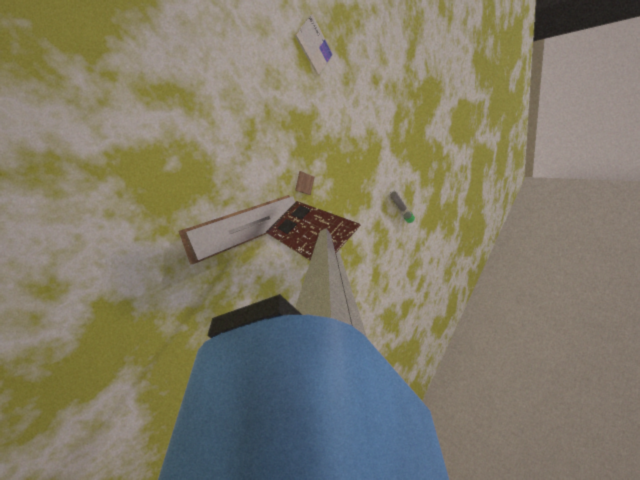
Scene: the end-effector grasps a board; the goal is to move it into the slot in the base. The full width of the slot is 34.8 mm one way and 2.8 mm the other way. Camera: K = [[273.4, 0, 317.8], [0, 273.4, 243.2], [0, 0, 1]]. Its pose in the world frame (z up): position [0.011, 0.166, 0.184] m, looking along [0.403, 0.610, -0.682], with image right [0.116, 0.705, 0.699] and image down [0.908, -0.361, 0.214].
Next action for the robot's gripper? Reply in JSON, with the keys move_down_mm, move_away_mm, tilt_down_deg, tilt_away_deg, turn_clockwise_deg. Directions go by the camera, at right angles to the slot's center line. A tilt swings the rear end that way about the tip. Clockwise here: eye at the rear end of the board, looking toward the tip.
{"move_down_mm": 0.4, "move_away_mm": -20.9, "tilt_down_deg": -19, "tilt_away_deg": 8, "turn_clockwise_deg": 28}
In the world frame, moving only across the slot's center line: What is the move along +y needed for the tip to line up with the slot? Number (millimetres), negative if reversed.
-20.8
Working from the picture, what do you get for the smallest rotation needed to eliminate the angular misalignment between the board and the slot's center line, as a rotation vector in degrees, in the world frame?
[-9, -18, -3]
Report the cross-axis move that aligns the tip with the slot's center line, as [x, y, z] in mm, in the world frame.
[-1.9, -20.8, -0.5]
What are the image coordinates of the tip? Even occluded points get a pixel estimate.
(281, 216)
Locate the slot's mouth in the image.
(250, 224)
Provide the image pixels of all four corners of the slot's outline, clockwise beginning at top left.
(228, 230), (269, 215), (270, 219), (229, 234)
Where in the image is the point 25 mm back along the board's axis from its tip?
(299, 225)
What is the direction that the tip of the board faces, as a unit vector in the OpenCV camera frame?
[-0.58, -0.31, 0.76]
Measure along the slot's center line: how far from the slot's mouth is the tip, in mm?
10.6 mm
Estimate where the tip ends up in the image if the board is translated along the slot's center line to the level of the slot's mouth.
(274, 218)
